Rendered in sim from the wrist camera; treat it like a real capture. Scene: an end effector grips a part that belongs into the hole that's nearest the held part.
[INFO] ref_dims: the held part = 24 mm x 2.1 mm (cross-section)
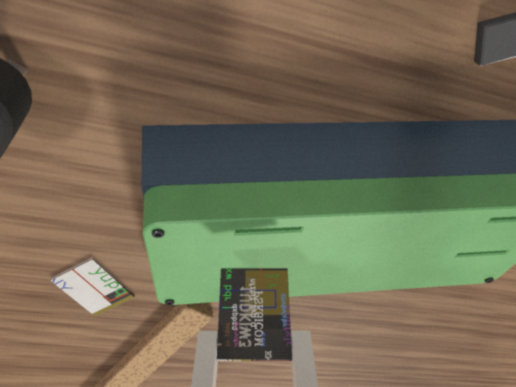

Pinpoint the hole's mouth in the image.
[268, 231]
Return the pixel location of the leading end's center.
[254, 269]
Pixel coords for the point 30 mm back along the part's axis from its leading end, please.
[254, 353]
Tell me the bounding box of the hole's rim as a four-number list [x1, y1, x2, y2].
[235, 227, 302, 234]
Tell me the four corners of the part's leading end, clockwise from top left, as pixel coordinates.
[220, 267], [287, 267], [287, 270], [221, 270]
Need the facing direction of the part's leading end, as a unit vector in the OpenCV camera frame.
[0.00, -0.81, 0.58]
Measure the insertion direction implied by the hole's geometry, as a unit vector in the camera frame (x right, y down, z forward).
[-0.11, -0.81, 0.58]
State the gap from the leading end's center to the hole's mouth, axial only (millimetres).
13 mm
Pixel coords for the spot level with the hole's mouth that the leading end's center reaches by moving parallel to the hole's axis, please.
[250, 238]
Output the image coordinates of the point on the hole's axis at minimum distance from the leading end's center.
[273, 261]
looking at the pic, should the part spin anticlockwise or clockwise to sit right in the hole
clockwise
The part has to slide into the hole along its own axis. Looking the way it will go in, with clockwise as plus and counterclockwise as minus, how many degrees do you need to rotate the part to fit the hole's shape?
+5°
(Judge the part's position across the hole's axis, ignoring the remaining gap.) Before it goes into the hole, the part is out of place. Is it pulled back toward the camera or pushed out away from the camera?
Pushed out
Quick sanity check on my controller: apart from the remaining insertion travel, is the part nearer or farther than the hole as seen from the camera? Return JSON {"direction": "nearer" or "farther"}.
{"direction": "farther"}
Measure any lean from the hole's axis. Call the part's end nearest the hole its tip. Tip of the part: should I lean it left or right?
Left.
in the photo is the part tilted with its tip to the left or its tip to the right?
right
